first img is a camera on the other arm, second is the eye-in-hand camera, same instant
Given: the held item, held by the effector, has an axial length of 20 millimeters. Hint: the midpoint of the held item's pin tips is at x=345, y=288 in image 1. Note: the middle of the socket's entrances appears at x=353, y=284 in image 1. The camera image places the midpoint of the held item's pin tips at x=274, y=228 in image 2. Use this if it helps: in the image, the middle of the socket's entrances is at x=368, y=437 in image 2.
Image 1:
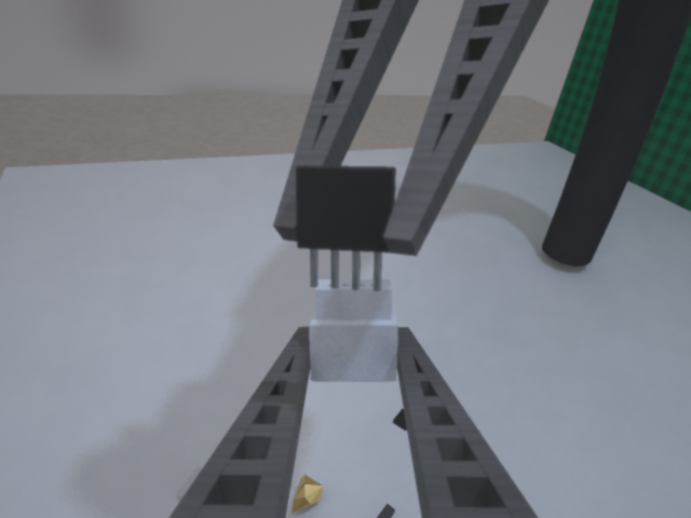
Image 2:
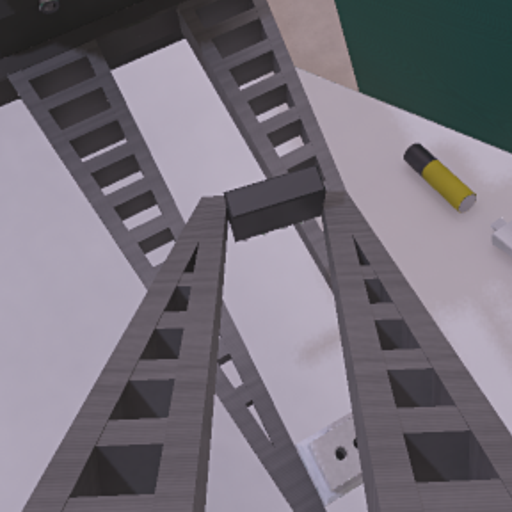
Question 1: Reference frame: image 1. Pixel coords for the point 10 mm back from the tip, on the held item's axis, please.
x=345, y=227

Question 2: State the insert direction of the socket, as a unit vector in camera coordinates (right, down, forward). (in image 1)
[0.00, 0.96, 0.27]

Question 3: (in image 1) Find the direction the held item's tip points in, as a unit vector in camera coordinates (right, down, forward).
[-0.01, 0.98, 0.22]

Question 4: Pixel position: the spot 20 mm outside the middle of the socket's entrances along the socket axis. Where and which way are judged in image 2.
x=381, y=421

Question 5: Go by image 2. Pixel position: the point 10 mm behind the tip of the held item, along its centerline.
x=274, y=210

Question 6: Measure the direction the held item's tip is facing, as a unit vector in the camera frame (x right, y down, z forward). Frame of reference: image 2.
[-0.01, 0.46, 0.89]

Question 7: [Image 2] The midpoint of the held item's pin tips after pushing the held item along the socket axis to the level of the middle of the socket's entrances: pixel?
x=275, y=250

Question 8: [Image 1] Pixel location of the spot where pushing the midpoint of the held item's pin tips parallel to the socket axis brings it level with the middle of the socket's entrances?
x=345, y=352

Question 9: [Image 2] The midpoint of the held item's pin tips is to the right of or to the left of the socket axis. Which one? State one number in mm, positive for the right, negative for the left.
-15.5

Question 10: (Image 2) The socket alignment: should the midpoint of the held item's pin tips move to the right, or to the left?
right

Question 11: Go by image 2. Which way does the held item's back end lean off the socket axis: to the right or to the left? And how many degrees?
1° right

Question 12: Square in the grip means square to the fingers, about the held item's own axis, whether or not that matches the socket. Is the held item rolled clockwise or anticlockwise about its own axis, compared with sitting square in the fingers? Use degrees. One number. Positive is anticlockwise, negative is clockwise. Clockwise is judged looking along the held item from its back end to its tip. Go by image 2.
15

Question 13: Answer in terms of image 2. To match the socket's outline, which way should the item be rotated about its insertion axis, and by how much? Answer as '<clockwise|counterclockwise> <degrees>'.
counterclockwise 10

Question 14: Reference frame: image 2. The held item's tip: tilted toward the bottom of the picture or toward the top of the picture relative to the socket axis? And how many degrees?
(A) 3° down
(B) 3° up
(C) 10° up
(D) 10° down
B

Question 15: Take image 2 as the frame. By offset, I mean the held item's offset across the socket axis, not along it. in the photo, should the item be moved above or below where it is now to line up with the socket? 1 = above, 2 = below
2

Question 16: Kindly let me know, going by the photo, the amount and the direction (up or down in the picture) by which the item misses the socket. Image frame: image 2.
Up, 32.1 mm
